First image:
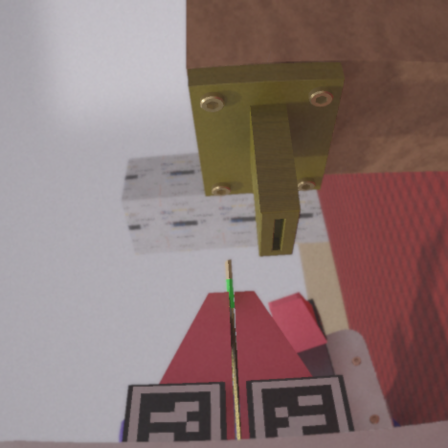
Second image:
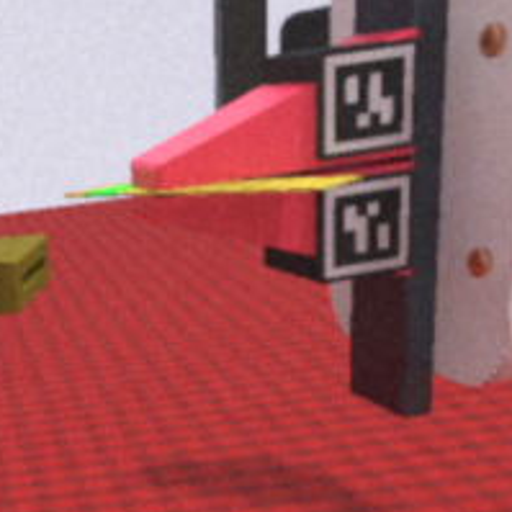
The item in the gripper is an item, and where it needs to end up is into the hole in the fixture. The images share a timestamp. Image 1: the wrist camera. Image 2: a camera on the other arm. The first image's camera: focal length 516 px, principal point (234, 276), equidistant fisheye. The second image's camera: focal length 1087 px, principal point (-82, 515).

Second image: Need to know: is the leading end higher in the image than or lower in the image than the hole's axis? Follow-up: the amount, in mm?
13.7 mm higher
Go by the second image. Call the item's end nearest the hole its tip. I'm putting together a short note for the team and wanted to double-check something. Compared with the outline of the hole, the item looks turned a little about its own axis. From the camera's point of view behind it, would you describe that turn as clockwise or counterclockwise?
Clockwise
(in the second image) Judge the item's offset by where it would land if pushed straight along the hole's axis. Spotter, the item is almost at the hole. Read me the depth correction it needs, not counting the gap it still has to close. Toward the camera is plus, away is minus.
+6.6 mm
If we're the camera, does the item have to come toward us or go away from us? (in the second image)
toward us
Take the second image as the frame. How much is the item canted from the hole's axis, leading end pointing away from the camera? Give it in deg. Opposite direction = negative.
+21
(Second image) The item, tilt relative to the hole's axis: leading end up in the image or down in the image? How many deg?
3° up
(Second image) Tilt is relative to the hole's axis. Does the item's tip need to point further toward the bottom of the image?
Yes
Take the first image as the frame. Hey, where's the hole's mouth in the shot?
(278, 236)
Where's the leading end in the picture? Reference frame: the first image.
(227, 260)
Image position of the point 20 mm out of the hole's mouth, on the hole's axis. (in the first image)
(286, 315)
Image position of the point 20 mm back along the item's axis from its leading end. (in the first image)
(233, 351)
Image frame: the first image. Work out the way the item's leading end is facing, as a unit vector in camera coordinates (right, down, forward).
[-0.07, -1.00, 0.01]
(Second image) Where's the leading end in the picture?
(89, 190)
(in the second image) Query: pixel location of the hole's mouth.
(34, 272)
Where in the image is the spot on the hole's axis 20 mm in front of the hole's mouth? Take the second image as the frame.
(144, 265)
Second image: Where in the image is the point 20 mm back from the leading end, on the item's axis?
(189, 187)
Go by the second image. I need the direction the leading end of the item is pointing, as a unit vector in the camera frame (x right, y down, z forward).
[-0.76, -0.16, 0.63]
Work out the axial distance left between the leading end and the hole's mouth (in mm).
9.3
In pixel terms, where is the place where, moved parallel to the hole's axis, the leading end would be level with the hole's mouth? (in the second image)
(39, 194)
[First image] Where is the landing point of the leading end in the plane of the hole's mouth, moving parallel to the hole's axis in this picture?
(225, 223)
